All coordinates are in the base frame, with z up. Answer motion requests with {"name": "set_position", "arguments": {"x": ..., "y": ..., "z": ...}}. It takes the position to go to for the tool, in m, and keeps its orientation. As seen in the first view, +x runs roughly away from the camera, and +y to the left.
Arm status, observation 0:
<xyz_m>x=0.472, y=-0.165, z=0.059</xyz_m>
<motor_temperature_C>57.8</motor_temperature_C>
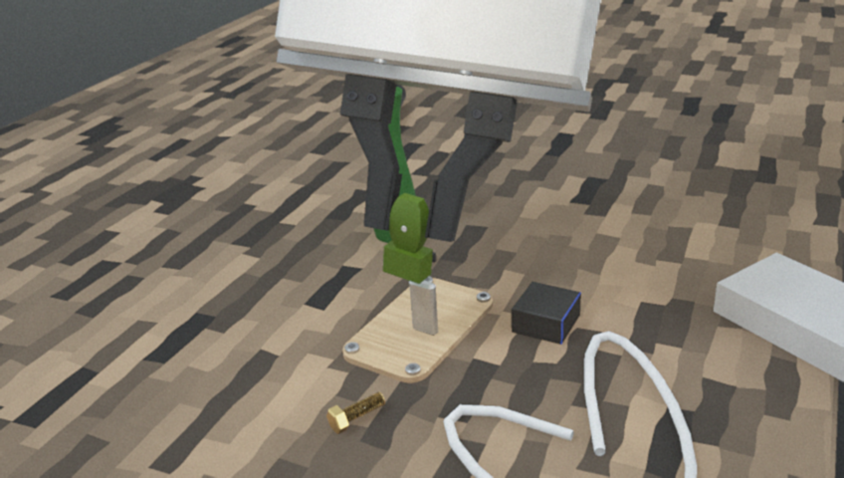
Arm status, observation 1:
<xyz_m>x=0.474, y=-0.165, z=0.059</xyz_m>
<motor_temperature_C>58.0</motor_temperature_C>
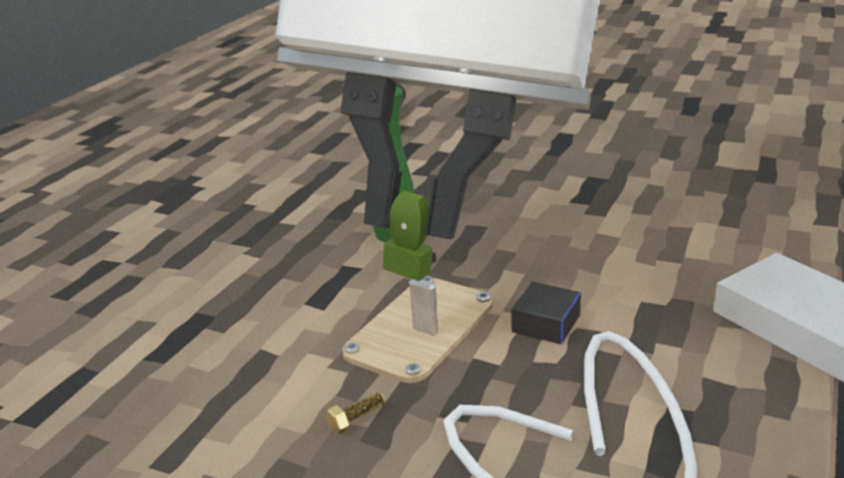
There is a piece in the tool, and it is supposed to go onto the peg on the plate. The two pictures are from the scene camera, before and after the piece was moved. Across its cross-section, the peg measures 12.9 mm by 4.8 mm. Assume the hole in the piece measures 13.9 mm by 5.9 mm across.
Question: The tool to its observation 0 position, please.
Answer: {"name": "set_position", "arguments": {"x": 0.472, "y": -0.165, "z": 0.059}}
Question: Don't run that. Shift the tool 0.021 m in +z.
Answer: {"name": "set_position", "arguments": {"x": 0.474, "y": -0.165, "z": 0.080}}
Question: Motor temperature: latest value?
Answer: 58.0 C
